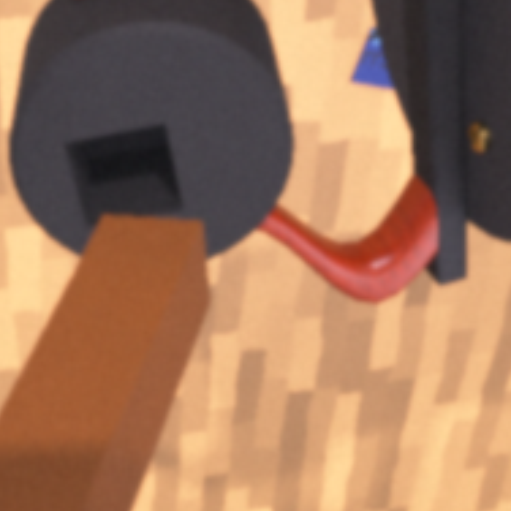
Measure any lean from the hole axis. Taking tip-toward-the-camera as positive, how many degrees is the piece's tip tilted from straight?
3 degrees

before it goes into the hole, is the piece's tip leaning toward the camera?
yes

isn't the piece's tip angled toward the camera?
yes

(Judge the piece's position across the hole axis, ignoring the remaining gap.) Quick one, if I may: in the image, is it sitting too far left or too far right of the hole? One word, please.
right

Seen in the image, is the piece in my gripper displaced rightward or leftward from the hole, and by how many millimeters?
Rightward, 4 mm

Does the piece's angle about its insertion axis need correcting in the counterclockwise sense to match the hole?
Yes.

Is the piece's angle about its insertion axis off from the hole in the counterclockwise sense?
No.

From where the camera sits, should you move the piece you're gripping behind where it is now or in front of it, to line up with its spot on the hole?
Behind

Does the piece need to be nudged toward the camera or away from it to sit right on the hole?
Away from it

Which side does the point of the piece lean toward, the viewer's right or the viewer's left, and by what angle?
The viewer's right, 17°
